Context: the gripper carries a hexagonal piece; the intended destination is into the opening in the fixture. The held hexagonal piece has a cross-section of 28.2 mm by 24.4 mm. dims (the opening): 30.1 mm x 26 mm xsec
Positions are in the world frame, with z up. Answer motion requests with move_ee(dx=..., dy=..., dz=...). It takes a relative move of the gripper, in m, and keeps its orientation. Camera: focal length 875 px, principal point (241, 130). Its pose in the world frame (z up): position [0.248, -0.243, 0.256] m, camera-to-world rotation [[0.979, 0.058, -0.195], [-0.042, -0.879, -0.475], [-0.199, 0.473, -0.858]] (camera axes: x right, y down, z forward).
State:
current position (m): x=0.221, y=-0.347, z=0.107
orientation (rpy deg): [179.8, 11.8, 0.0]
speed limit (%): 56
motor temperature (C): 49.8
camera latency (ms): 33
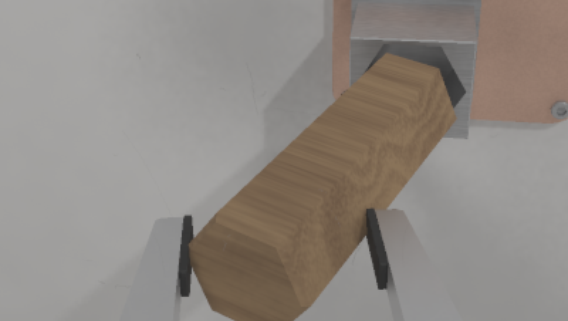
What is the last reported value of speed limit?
56%
